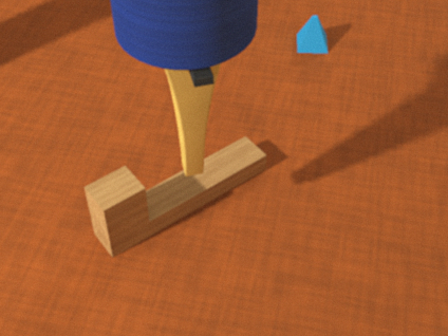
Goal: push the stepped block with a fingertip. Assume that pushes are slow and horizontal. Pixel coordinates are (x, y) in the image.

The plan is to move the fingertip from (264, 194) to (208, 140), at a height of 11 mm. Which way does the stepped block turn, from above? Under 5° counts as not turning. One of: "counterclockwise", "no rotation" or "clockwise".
counterclockwise
